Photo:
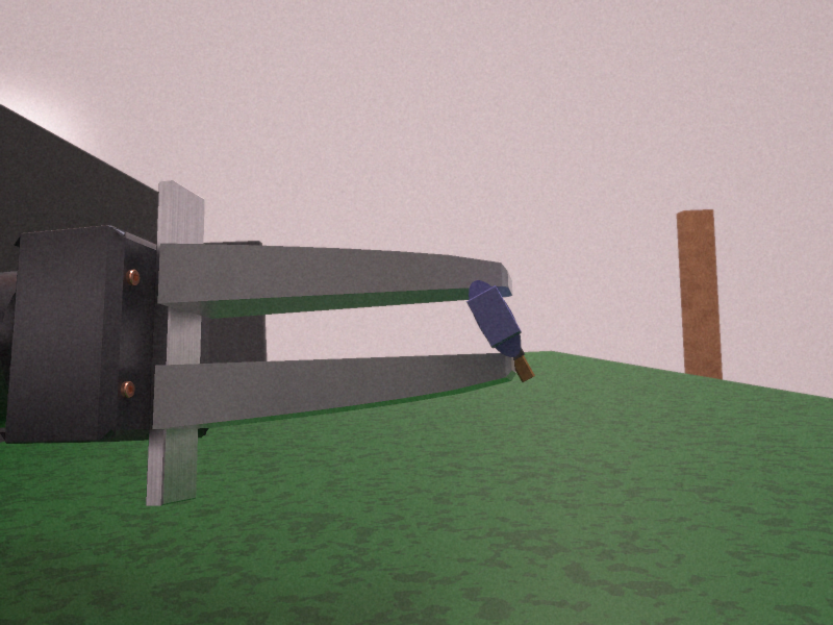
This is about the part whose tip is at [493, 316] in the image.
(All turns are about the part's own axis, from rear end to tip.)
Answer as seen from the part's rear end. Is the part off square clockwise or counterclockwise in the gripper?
Clockwise

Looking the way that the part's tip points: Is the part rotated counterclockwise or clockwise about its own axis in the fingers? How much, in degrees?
Clockwise, 27°
